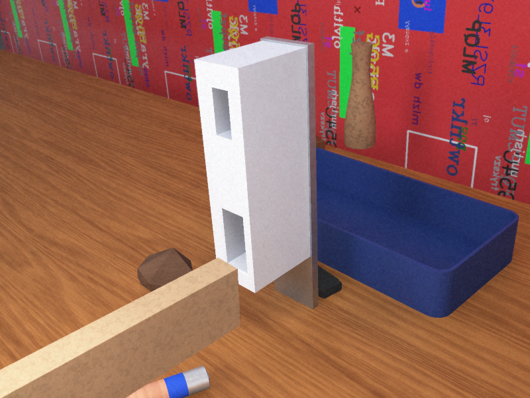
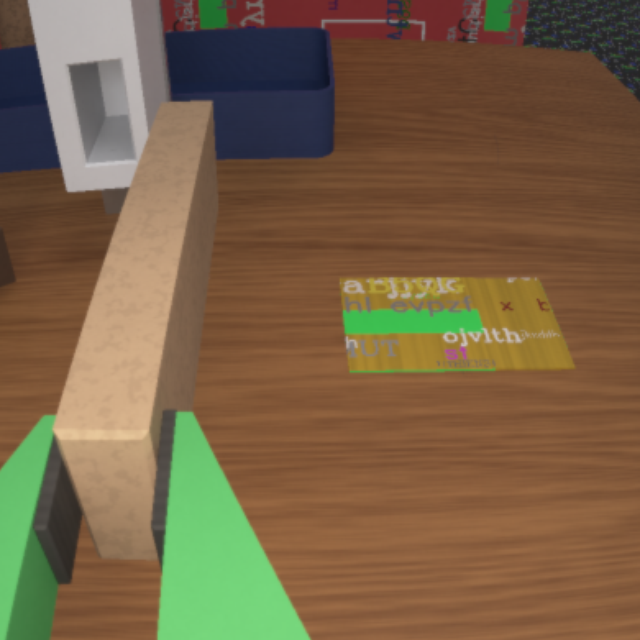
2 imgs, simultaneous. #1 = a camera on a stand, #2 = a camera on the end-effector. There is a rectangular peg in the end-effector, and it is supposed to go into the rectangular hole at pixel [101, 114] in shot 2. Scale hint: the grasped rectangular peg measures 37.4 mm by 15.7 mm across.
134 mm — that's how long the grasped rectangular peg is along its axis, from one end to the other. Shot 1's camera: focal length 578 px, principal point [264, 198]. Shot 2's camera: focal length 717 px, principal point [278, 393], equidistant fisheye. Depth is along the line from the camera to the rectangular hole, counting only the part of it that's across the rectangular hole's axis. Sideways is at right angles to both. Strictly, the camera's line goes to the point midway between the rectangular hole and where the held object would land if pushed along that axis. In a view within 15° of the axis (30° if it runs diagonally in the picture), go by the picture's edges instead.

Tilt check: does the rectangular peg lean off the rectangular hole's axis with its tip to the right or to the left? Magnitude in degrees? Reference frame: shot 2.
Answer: 2° right
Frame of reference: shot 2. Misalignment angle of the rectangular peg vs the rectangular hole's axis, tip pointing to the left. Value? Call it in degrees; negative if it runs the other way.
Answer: -2
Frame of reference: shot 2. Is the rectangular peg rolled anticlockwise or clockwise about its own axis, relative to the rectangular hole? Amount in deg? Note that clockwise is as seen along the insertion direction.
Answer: 1° clockwise
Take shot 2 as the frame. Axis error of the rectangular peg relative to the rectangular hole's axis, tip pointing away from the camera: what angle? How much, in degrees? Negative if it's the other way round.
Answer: 1
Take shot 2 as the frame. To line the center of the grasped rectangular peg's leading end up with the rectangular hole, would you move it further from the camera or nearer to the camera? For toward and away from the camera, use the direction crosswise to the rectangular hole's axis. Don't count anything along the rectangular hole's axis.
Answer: further
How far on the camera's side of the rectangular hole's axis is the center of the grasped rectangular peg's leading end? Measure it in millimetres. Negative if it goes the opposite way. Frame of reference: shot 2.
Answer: 12.7
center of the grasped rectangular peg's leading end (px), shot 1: [230, 290]
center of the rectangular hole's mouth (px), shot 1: [233, 241]
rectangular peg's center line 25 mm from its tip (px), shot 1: [194, 311]
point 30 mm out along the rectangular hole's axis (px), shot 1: [196, 262]
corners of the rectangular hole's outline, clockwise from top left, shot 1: [220, 208], [241, 217], [246, 274], [226, 263]
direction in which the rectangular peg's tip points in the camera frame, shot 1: [0.71, -0.33, 0.62]
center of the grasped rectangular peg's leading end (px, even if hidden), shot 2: [191, 154]
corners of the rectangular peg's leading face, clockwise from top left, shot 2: [165, 104], [209, 102], [215, 201], [174, 202]
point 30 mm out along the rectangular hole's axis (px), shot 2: [85, 152]
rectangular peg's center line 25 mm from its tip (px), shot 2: [182, 192]
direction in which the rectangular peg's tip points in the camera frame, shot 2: [0.00, -0.71, 0.71]
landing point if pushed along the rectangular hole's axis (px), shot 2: [198, 108]
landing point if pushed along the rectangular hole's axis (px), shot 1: [275, 262]
